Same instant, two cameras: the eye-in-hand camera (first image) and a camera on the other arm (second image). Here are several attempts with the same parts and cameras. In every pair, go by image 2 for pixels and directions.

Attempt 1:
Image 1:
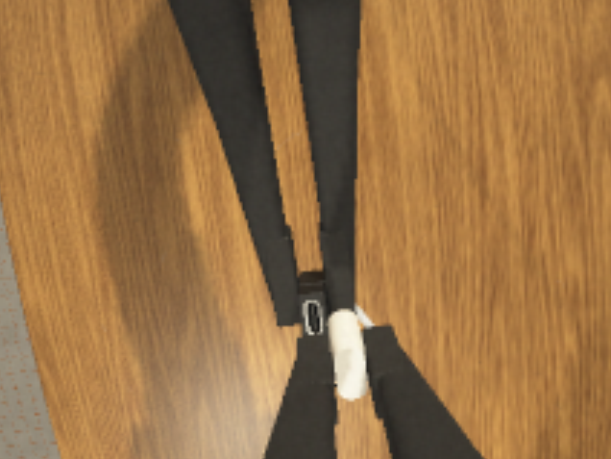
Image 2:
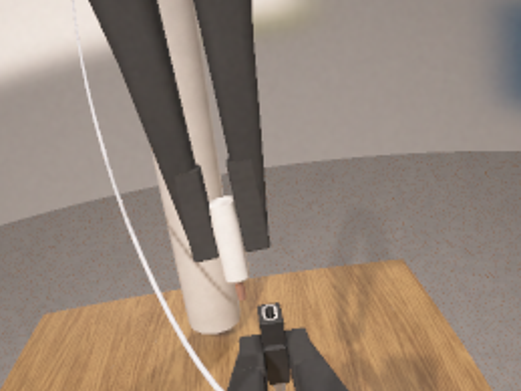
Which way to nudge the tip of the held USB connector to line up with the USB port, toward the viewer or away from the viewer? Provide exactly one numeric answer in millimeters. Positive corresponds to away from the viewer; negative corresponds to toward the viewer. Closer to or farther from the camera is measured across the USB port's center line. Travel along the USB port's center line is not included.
-0.5
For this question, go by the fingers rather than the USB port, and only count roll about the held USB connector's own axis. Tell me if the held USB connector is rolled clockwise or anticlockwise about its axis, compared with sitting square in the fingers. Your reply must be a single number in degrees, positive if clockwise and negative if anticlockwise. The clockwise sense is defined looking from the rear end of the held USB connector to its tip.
0
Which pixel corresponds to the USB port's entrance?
(269, 312)
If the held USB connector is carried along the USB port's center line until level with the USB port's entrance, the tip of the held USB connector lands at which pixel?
(245, 315)

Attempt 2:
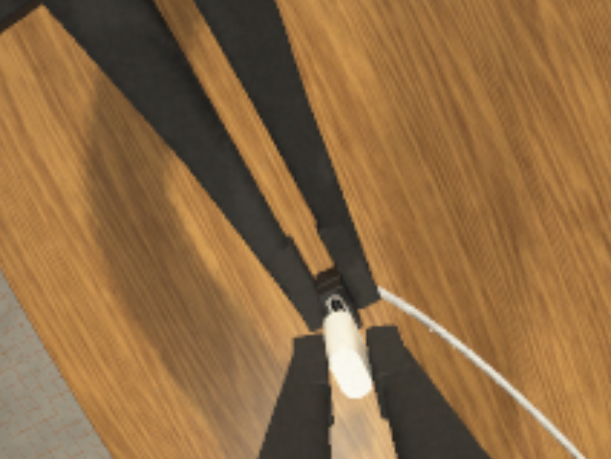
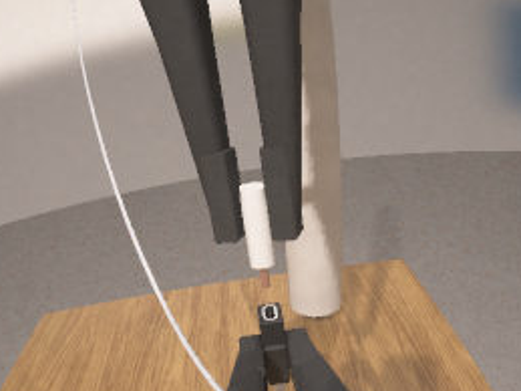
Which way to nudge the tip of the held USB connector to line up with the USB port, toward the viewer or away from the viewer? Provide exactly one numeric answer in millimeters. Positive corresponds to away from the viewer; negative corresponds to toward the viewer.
0.0
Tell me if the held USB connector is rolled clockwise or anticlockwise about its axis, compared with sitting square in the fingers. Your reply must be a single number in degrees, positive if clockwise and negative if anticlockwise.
-19
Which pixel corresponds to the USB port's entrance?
(269, 312)
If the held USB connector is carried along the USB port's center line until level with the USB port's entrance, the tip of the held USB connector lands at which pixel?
(269, 312)

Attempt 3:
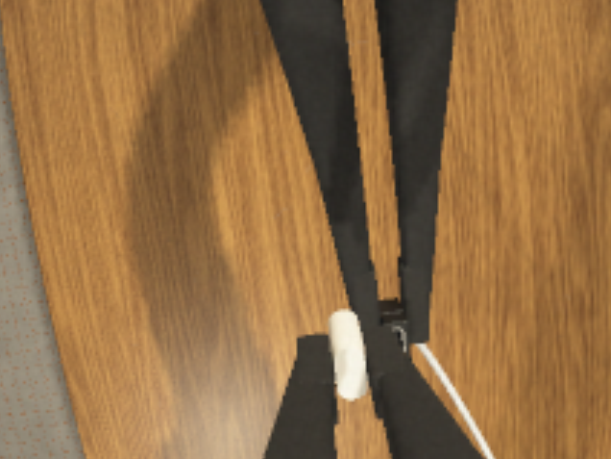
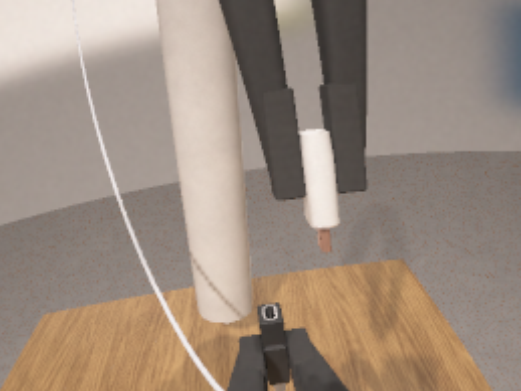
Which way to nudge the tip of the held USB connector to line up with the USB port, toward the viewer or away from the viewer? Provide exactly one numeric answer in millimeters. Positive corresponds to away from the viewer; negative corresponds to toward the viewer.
+15.8
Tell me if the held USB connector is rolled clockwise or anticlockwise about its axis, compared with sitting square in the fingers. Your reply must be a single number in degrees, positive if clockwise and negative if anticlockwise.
0
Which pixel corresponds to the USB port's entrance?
(269, 312)
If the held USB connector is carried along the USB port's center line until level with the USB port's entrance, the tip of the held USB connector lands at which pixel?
(331, 331)

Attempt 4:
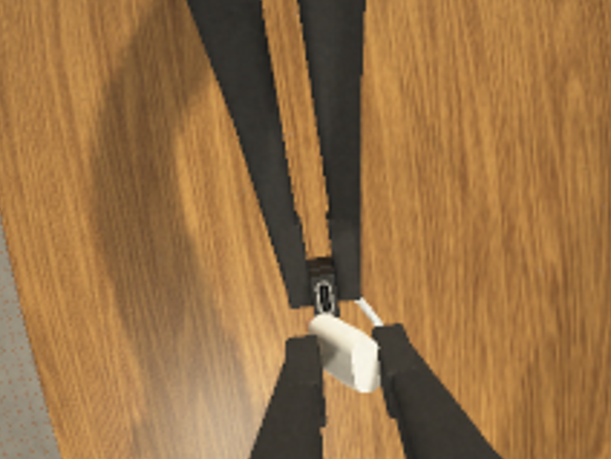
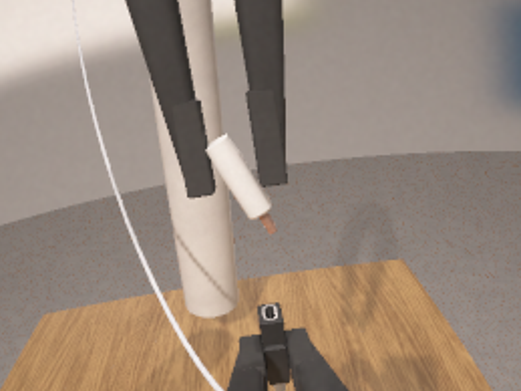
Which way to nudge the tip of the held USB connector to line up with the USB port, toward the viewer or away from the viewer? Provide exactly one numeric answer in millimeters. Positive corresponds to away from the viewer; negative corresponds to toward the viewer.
-0.2
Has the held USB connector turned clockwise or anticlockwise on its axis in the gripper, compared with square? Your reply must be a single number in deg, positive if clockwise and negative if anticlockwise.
-1
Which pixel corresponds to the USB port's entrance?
(269, 312)
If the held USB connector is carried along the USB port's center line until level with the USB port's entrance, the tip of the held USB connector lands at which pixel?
(283, 310)

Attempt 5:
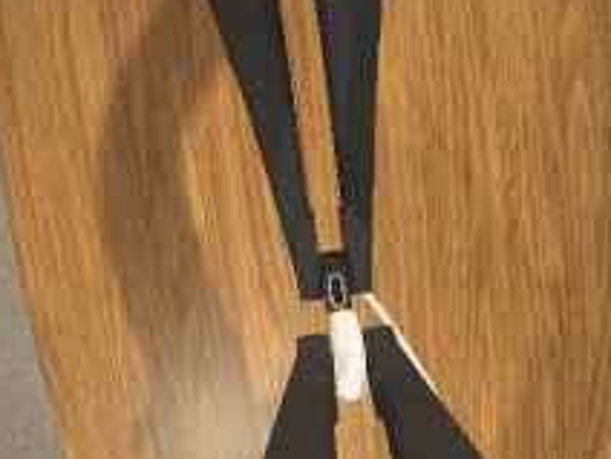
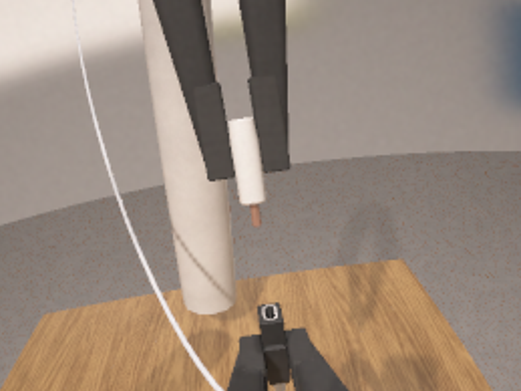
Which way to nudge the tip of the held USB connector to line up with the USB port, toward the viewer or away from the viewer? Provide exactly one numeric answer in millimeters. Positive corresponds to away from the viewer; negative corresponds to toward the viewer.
0.0
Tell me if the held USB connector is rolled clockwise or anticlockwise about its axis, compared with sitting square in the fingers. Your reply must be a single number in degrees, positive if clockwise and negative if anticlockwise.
0
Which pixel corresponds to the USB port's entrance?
(269, 312)
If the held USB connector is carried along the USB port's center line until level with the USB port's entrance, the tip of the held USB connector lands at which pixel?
(269, 312)
